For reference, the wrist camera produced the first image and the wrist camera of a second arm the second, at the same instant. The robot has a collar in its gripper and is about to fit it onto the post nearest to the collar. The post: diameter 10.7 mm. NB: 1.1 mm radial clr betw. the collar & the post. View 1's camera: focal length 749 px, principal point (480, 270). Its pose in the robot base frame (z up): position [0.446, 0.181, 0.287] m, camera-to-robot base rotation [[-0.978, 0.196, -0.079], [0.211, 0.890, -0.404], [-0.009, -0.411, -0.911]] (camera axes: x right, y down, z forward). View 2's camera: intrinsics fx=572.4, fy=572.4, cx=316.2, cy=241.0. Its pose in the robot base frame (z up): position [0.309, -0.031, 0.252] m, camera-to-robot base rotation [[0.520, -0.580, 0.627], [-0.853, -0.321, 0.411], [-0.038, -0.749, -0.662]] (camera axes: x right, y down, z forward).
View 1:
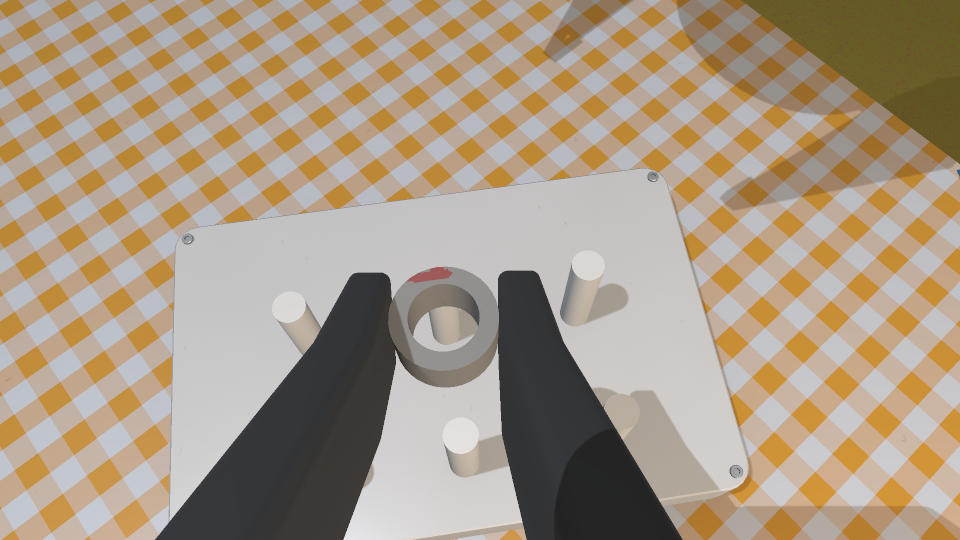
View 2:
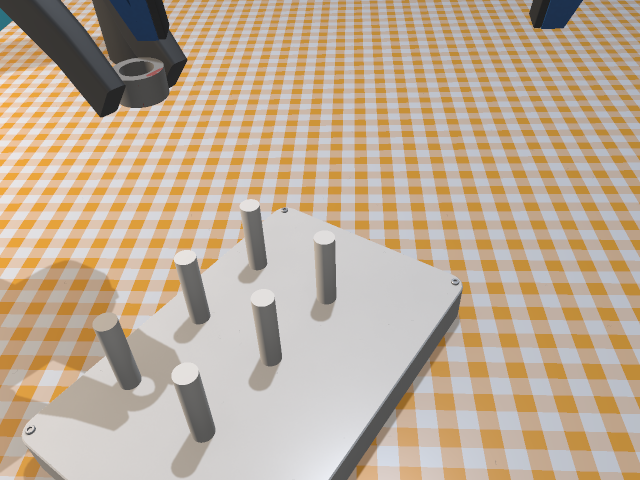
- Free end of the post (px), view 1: (460, 435)
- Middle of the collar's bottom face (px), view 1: (446, 337)
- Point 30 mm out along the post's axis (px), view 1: (456, 411)
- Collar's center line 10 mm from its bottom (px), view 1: (443, 319)
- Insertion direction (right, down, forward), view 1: [0.01, 0.41, 0.91]
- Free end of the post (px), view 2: (184, 257)
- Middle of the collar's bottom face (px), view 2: (143, 95)
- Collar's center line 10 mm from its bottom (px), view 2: (137, 71)
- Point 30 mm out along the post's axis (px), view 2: (172, 208)
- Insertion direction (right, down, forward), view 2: [0.04, 0.75, 0.66]
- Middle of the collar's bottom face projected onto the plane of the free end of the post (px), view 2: (185, 258)
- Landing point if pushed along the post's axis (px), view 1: (461, 432)

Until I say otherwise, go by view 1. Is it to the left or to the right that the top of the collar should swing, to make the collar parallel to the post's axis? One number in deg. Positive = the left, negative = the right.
0

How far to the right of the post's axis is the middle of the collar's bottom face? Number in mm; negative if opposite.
+0.1

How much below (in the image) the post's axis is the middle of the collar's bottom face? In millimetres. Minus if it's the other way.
-0.8

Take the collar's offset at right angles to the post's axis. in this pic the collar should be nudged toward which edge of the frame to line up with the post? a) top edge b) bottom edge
b
